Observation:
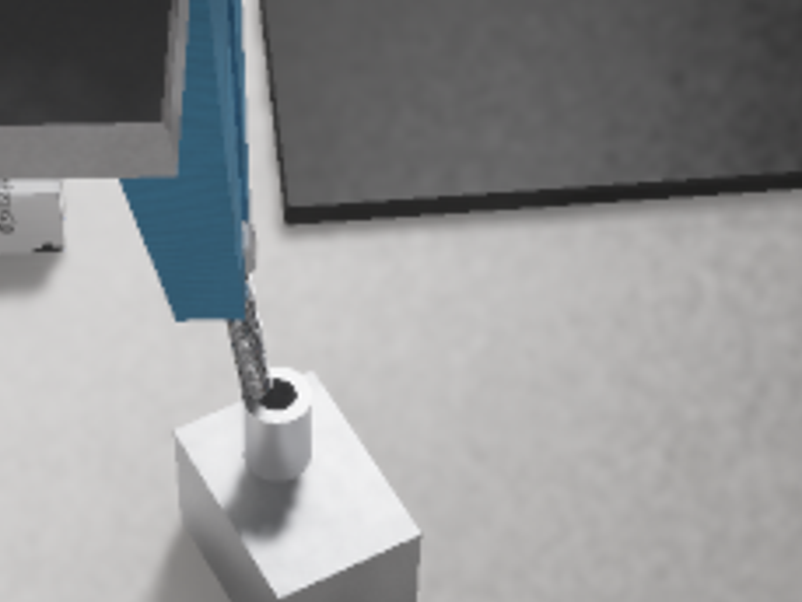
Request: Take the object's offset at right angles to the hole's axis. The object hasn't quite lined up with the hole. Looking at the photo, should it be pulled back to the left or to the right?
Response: It should be pulled back to the right.

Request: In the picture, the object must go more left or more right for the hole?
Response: More right

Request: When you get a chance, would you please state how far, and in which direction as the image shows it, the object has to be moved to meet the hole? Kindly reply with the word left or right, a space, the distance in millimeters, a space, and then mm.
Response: right 2 mm

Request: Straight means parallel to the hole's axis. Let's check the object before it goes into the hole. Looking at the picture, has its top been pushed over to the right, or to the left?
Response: Left

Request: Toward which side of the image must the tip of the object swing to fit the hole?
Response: Left

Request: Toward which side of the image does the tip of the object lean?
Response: Right

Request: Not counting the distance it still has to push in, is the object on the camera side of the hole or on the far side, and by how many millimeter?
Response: On the far side, 1 mm.
